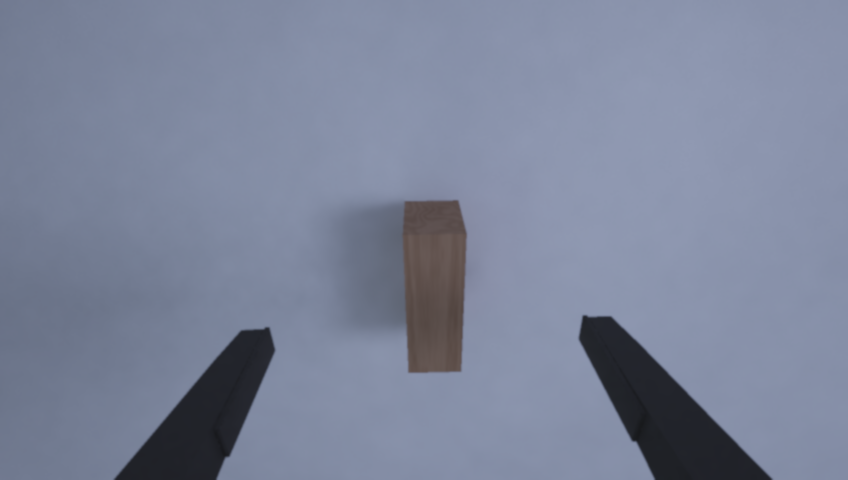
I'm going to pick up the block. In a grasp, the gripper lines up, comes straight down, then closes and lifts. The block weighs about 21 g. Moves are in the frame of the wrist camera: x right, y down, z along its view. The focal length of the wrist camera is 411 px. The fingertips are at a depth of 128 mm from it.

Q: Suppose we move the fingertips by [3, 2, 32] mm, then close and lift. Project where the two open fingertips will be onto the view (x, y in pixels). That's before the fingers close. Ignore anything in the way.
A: [310, 323] and [556, 314]

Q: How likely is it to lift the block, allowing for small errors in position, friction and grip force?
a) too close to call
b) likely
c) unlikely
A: b

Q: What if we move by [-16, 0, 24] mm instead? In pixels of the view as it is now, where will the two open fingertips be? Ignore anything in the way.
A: [254, 322] and [512, 313]

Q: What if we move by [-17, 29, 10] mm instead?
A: [233, 418] and [517, 407]
